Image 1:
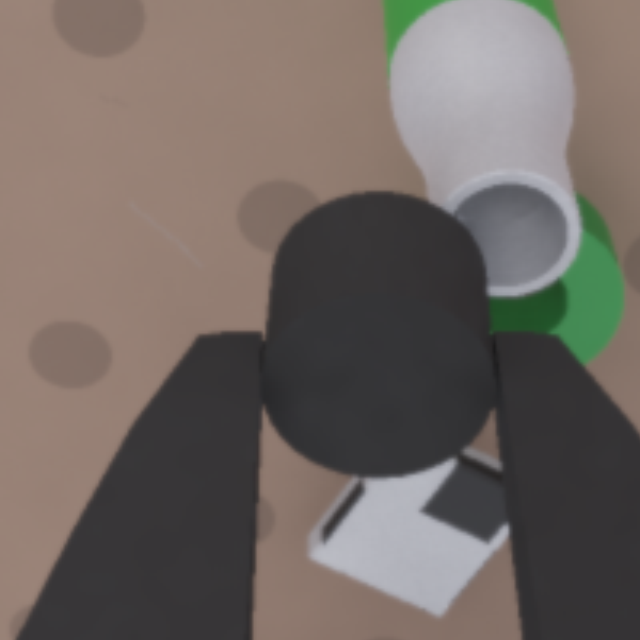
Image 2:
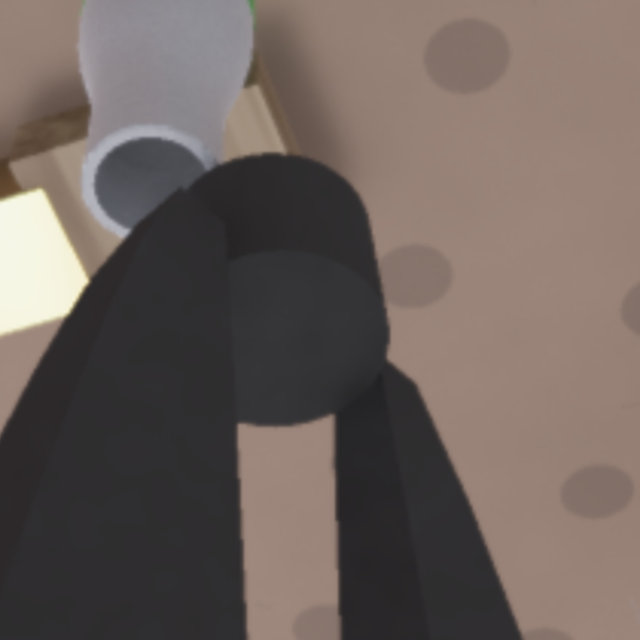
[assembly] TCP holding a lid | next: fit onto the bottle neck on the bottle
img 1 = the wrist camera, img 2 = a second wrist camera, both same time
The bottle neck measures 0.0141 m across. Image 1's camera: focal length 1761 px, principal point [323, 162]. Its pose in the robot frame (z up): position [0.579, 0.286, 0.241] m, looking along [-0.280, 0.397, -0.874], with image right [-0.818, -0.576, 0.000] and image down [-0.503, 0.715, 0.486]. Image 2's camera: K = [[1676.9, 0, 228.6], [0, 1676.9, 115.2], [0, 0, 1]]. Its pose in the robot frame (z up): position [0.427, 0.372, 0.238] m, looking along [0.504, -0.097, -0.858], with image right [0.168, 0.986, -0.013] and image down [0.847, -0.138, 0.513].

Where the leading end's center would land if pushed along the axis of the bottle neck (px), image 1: [378, 275]
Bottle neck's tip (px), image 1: [507, 236]
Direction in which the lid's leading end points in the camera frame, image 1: [0.03, -0.51, 0.86]
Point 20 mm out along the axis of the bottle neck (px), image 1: [528, 359]
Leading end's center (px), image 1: [378, 280]
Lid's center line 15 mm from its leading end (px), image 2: [277, 330]
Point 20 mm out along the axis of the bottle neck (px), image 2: [140, 310]
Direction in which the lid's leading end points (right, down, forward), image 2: [-0.03, -0.51, 0.86]
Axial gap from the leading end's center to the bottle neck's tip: 0.1 cm
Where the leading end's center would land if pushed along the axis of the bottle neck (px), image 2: [268, 232]
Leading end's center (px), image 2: [268, 237]
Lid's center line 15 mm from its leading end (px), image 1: [377, 377]
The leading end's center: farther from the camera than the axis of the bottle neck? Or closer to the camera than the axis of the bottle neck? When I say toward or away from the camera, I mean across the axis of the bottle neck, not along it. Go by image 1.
Farther
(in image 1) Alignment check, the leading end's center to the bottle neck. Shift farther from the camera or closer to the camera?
Closer
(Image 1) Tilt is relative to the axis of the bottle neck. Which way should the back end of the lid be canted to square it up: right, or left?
It should be canted right.
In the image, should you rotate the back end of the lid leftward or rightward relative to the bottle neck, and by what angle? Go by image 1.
Rightward, 2°
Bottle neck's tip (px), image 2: [151, 186]
